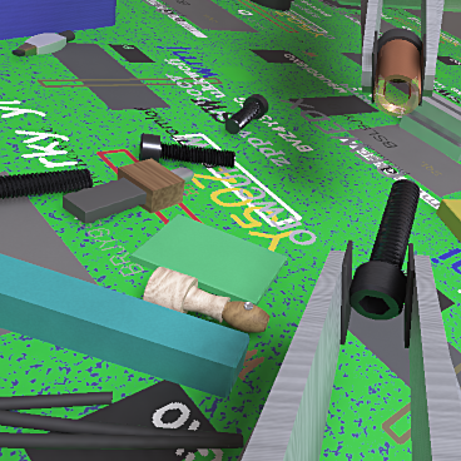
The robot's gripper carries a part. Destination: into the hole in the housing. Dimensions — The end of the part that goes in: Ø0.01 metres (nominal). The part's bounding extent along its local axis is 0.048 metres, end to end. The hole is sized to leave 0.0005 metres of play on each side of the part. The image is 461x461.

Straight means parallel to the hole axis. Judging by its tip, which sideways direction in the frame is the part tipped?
Right
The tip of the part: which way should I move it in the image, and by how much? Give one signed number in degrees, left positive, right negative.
9°
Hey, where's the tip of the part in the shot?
[406, 189]
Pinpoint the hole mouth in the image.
[397, 96]
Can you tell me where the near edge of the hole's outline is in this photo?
[397, 83]
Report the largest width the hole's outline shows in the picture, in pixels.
28 px
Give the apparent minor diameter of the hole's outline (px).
24 px
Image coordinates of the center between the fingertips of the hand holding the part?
[379, 278]
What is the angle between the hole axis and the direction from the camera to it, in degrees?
32°
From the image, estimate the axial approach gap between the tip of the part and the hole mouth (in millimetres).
55.2 mm
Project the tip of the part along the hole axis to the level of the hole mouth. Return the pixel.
[408, 96]
